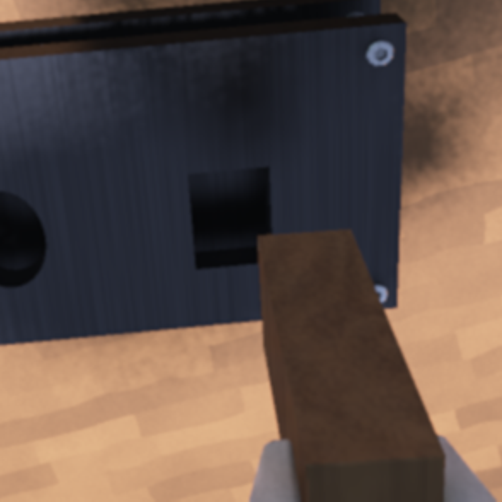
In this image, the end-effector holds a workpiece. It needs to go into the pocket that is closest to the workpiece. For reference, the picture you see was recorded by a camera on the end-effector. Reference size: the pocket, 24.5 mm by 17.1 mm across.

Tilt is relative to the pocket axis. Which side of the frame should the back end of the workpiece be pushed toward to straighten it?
Right
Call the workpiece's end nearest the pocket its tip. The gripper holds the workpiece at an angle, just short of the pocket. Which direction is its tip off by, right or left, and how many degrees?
Right, 1.6 degrees
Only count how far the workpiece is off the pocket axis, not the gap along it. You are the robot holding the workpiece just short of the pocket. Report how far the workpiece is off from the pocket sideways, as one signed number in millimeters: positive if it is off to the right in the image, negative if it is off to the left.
+10 mm
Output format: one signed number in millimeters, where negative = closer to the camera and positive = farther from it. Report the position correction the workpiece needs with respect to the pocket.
7
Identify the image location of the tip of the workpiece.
[305, 288]
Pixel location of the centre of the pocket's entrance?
[231, 219]
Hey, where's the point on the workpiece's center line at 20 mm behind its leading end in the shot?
[333, 388]
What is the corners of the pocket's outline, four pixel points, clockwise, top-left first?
[187, 174], [269, 166], [273, 262], [195, 269]
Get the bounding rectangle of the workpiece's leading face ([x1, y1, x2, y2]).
[257, 228, 351, 345]
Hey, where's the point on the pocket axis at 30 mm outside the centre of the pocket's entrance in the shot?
[254, 329]
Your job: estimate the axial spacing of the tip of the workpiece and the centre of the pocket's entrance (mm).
31
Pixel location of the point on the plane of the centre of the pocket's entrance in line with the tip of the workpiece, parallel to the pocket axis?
[271, 181]
